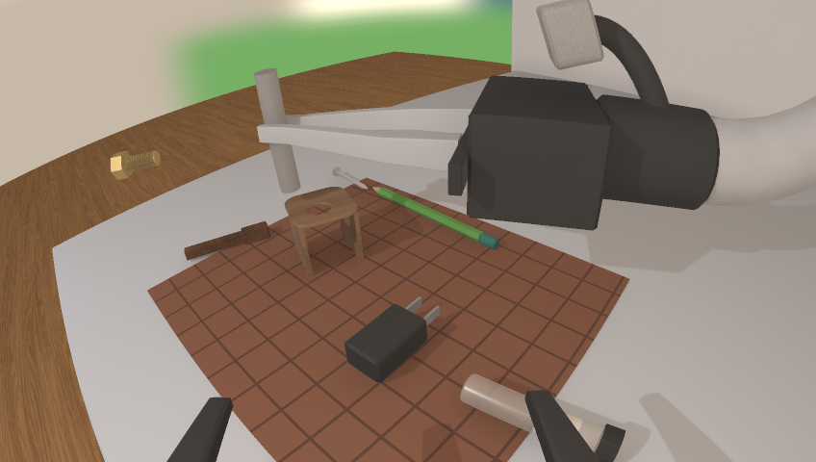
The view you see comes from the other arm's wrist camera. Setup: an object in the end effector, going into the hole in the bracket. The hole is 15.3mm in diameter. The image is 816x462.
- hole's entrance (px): [319, 208]
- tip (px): [290, 188]
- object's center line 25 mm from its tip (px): [282, 154]
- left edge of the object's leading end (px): [280, 190]
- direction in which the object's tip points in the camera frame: [0.07, 0.80, 0.59]
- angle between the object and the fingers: 90°
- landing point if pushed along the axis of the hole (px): [293, 202]
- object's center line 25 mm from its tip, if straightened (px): [284, 153]
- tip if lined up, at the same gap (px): [317, 193]
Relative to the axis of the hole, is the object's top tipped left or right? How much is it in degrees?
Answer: 2° left
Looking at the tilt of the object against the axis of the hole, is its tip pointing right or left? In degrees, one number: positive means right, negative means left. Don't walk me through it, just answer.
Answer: 2
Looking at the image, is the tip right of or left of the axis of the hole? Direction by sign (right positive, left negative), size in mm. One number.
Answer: -16.5
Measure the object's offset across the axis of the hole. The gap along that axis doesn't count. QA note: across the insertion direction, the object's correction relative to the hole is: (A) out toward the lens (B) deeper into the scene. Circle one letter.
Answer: A
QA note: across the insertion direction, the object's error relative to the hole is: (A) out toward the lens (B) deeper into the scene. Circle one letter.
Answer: B
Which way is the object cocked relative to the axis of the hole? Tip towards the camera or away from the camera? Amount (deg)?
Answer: 4° away
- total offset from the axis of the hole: 22.6 mm
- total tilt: 4°
